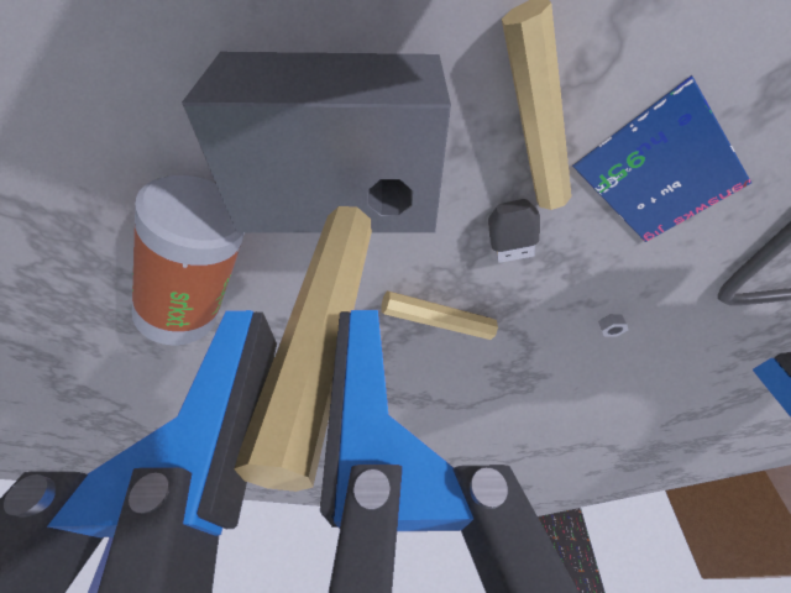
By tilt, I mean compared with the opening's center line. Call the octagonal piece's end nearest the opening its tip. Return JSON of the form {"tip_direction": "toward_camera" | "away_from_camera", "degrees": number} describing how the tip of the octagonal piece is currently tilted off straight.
{"tip_direction": "away_from_camera", "degrees": 3.5}
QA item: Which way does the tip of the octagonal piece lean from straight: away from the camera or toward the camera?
The tip leans 3.5° away from the camera.
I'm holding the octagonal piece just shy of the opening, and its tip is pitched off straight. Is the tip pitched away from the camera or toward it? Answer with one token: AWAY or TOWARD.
AWAY
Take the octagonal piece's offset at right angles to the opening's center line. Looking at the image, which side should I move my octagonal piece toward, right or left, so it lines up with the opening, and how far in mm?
Right, 10.9 mm
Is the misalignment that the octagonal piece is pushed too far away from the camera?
Yes
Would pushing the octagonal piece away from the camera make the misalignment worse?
Yes
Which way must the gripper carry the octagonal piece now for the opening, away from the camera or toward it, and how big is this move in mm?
Toward the camera, 1.1 mm.
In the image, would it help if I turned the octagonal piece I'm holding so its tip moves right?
No
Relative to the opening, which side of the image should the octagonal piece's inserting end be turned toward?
Left
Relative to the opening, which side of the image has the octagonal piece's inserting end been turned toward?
Right
